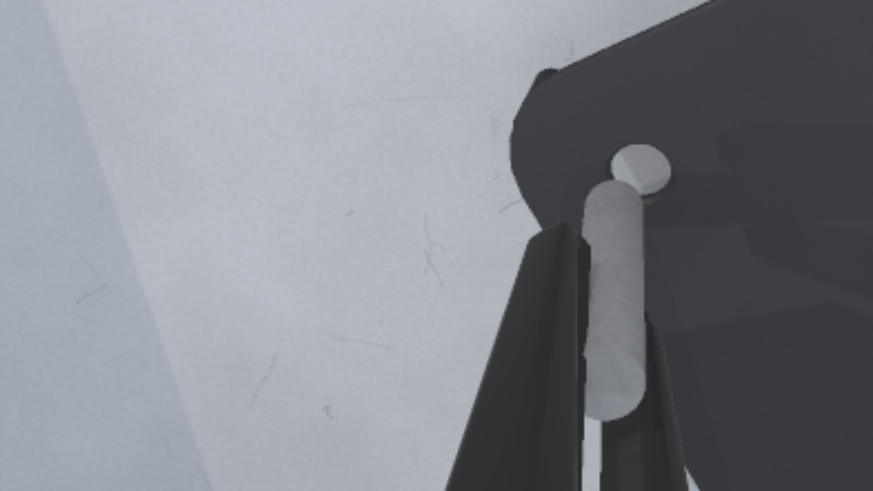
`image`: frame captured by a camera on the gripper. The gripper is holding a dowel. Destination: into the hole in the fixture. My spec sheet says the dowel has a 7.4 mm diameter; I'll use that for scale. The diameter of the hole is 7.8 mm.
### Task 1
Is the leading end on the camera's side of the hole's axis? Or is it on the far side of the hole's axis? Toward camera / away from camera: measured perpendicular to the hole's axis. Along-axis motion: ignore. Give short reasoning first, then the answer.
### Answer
Leading end at (613, 207), hole at (640, 173)
Gap along the axis ≈ 0.7 mm
Pushed straight in, it lands at (614, 203)
Its miss has a component of 35.0 px away from the camera
Scale that way ≈ 6.93 px/mm
Offset = 35.0 / 6.93 = 5.1 mm
=> Far side

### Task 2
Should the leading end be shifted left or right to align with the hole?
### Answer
Right

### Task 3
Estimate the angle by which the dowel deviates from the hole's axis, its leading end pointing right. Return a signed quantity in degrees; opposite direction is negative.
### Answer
-6

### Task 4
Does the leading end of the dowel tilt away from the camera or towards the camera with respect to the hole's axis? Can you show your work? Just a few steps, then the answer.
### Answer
Leading end at (613, 207)
30 mm back along its center line: (606, 369)
If it were straight, that would be at (567, 395)
The difference has a component of 31.1 px towards the camera
At about 8.84 px/mm, that's 31.1 / 8.84 = 3.5 mm
Its back end leans asin(3.5 / 30) = 7° that way, so its leading end points away from the camera
=> Away
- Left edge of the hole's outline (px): (610, 166)
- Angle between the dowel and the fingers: 16°
